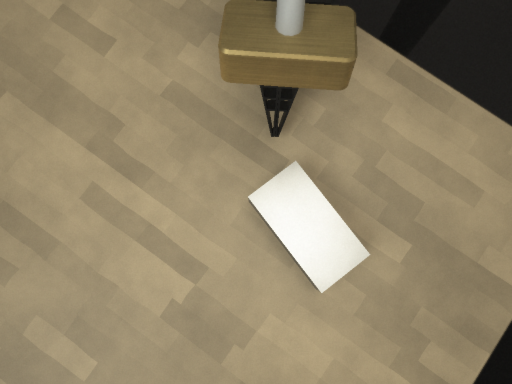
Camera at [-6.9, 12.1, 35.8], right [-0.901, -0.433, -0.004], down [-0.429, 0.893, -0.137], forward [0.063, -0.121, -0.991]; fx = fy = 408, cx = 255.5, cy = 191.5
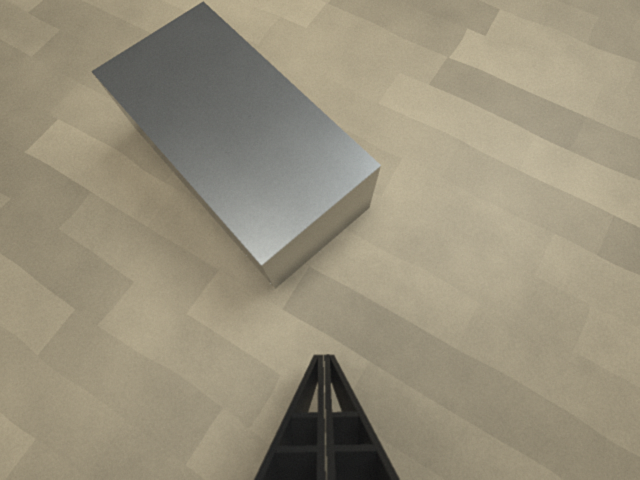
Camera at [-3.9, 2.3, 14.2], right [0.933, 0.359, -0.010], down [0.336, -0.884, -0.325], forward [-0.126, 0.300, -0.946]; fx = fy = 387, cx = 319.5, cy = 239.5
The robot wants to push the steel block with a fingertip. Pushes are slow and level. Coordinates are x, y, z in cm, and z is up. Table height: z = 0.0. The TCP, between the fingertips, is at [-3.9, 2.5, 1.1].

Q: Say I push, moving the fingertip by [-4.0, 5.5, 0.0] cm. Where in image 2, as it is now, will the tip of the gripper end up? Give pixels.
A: [278, 182]

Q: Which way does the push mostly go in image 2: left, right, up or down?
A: up

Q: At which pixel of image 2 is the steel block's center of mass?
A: [239, 144]

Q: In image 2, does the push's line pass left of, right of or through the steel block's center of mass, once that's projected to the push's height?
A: Right of it

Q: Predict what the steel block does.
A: It slides, and turns counterclockwise by about 5° (seen from above).
